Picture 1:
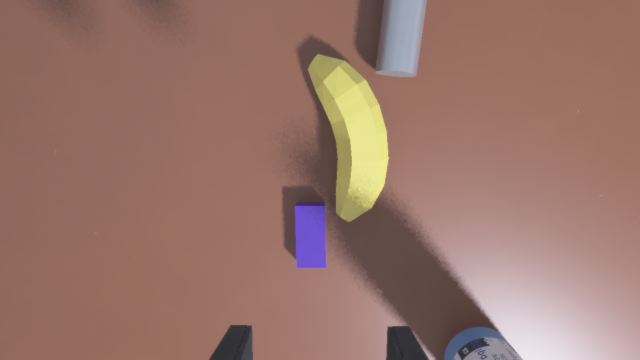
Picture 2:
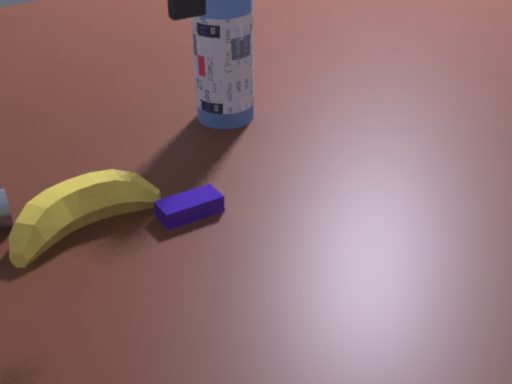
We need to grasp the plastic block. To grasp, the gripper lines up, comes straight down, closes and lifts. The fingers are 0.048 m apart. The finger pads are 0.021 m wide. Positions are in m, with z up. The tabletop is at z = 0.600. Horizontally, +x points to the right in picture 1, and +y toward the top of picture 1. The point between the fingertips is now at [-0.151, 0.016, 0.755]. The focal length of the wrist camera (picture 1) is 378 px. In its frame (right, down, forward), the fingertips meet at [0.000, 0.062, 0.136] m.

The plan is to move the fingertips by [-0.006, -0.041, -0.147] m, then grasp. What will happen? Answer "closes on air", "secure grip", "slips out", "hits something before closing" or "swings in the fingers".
closes on air
